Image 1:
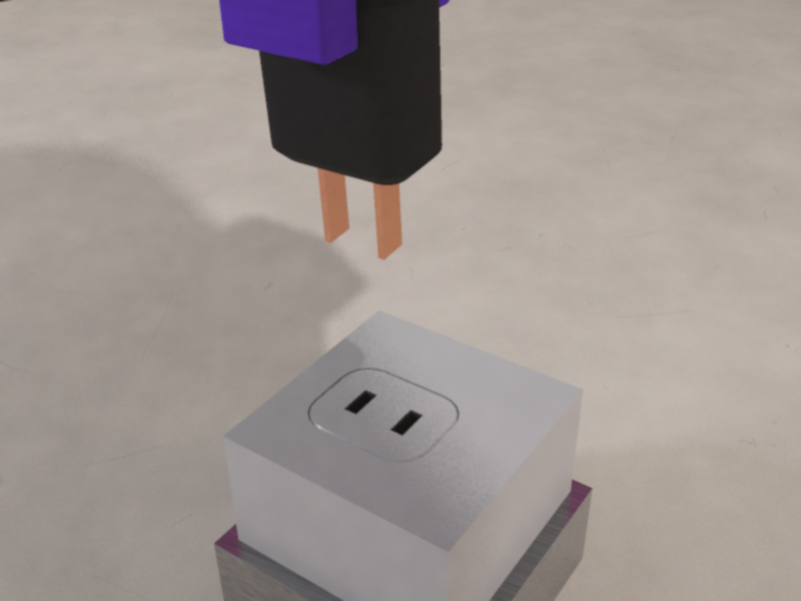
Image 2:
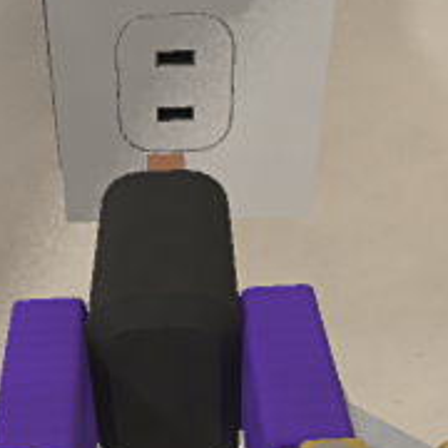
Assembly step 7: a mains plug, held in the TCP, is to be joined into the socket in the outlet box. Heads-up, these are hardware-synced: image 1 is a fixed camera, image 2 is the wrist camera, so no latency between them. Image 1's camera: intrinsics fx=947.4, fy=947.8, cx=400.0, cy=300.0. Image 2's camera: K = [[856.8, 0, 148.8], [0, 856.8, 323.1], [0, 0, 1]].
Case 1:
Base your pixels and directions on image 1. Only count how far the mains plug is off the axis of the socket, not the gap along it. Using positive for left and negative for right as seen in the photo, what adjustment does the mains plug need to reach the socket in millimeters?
-3.1 mm
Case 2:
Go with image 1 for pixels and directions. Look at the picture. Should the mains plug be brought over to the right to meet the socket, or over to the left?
right
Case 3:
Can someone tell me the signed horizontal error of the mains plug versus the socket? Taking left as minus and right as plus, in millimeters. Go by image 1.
-3.1 mm
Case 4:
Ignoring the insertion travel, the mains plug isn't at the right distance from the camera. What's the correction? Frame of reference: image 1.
Move it farther from the camera.
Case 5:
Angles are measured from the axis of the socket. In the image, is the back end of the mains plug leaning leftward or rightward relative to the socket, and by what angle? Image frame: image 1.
Leftward, 2°
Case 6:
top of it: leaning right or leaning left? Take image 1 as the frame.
left
